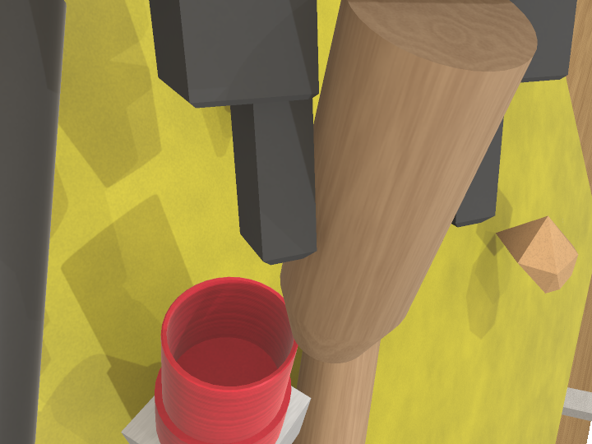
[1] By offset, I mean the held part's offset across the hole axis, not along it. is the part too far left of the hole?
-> no

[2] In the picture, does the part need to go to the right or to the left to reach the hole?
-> It needs to go to the left.
